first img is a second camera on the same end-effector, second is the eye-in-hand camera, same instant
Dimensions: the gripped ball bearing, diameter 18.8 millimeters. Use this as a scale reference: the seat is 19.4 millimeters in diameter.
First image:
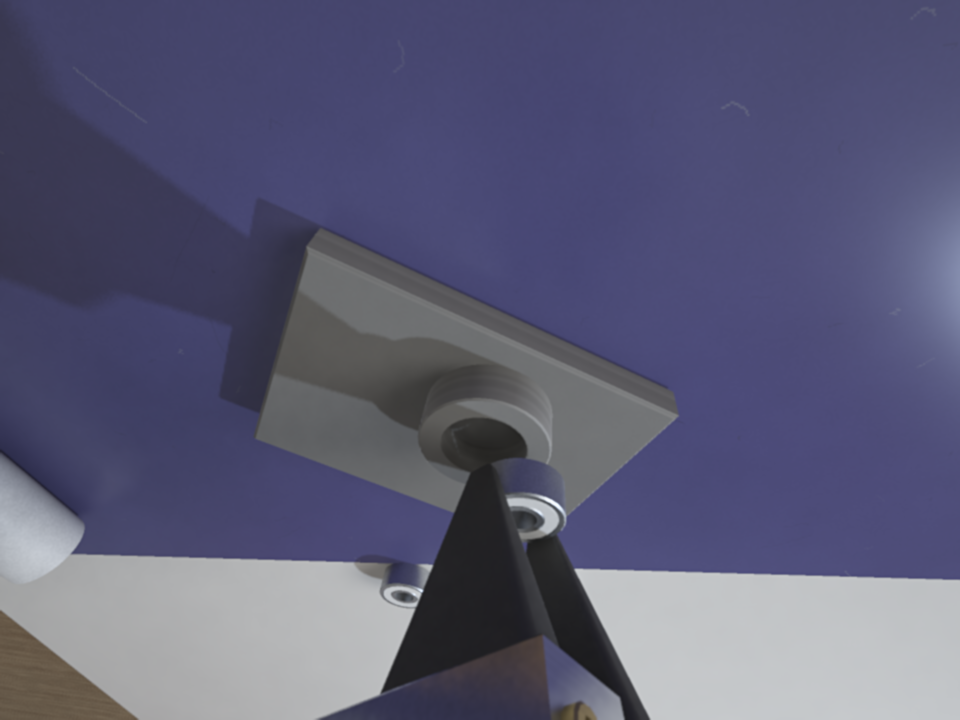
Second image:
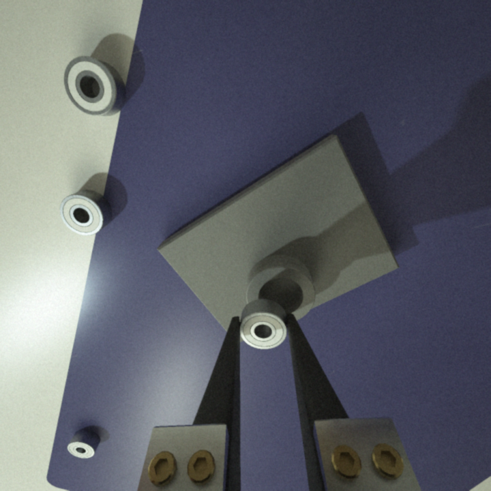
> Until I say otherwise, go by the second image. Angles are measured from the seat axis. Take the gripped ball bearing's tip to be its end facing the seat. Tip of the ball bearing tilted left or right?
Right
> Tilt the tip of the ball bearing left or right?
Left
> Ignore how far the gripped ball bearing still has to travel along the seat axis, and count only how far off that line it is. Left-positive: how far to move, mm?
-8.0 mm
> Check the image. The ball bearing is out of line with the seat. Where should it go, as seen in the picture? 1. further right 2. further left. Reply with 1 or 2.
1
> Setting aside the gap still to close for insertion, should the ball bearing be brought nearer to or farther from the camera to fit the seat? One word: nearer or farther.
nearer
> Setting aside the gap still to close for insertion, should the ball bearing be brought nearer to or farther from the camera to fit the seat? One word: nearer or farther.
nearer
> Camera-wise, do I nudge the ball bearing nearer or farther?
nearer
